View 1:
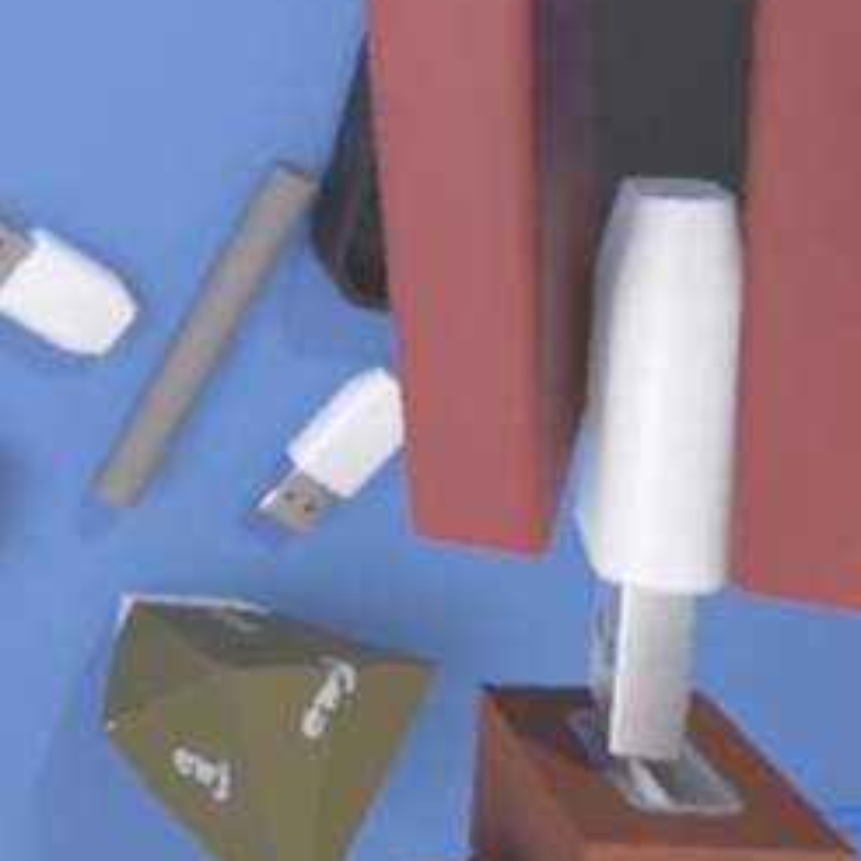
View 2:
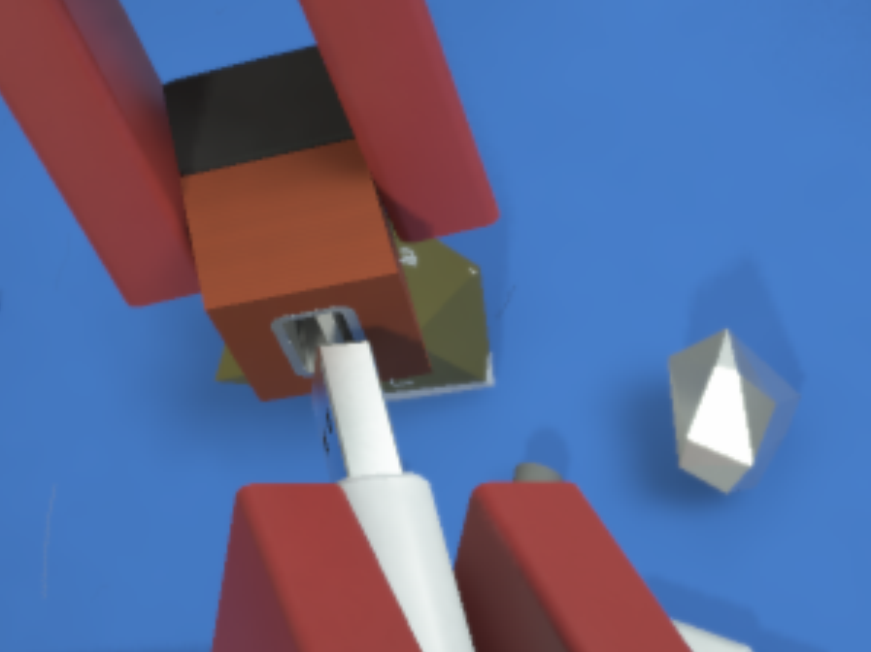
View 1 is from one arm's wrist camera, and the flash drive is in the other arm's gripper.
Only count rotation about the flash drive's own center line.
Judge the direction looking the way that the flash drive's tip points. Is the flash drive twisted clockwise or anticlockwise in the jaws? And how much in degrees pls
13.4° anticlockwise
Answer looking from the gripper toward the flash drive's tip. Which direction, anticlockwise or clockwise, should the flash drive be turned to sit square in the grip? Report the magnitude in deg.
13.4° clockwise
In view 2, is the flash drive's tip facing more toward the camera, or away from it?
away
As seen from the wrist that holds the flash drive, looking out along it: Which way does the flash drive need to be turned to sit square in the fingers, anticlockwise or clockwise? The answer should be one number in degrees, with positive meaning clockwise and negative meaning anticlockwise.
13.4
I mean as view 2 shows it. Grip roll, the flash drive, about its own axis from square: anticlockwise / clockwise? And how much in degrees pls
13.4° anticlockwise
